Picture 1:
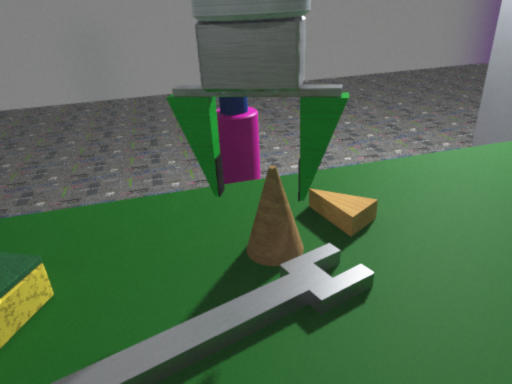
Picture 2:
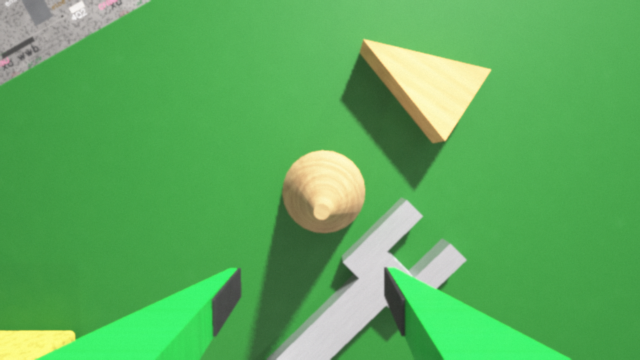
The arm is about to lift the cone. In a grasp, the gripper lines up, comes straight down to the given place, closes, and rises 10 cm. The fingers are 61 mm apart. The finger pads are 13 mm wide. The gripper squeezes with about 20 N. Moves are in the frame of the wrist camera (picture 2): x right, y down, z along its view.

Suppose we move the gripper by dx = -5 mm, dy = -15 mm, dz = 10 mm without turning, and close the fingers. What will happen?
The fingers miss it, and close on air.
